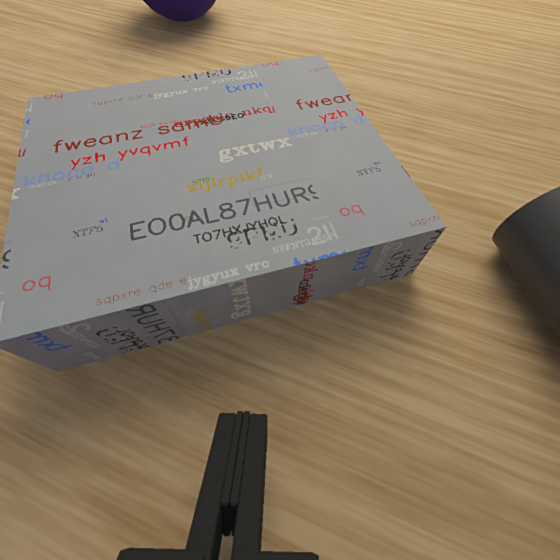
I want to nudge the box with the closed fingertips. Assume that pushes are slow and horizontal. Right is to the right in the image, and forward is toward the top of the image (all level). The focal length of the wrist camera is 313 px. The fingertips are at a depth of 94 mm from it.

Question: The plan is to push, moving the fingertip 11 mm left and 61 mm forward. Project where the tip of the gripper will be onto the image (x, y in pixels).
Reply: (224, 256)

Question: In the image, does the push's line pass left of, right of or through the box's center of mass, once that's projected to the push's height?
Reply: Through it

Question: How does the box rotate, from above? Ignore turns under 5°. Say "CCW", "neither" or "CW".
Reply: neither
